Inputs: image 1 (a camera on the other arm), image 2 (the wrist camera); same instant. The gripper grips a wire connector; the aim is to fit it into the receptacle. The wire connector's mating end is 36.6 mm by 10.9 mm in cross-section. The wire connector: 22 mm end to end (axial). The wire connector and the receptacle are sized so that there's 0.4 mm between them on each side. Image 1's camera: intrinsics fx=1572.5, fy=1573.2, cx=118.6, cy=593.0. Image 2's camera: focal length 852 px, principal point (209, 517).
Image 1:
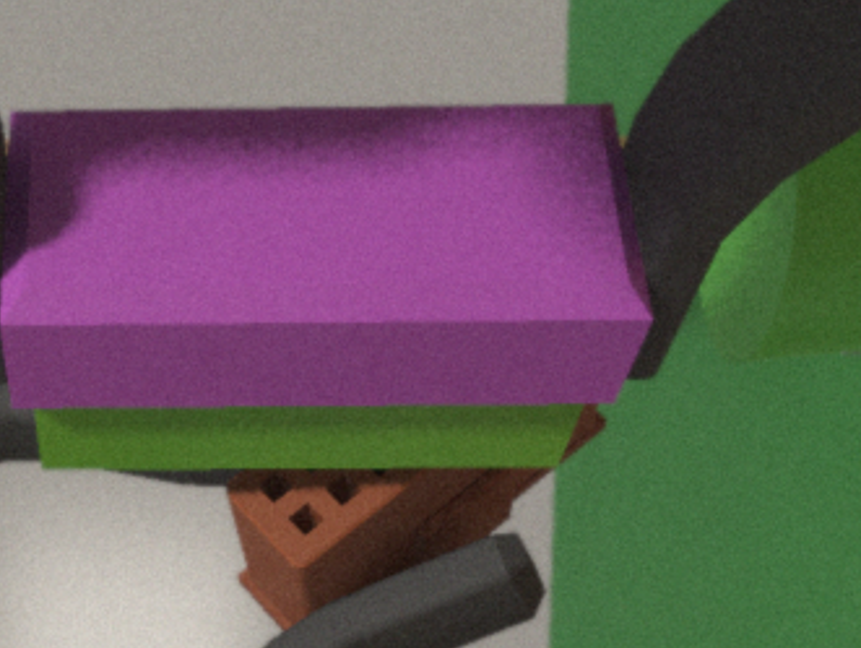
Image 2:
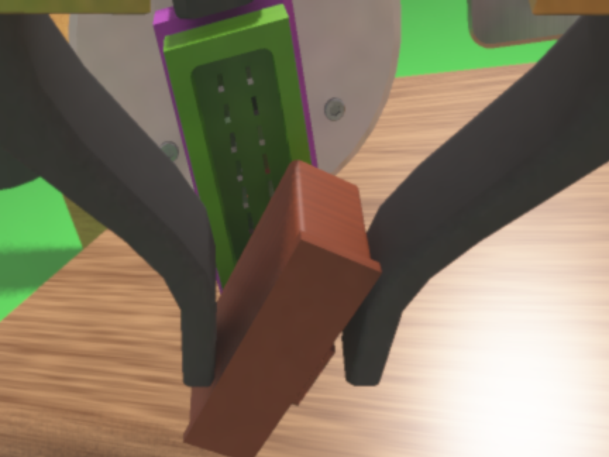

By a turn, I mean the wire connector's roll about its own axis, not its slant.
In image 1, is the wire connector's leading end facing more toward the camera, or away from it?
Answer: Toward
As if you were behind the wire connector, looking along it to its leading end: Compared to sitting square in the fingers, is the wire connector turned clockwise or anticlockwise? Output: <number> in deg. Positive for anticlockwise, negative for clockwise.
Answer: -23.0
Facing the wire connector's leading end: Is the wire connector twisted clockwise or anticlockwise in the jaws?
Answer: Anticlockwise
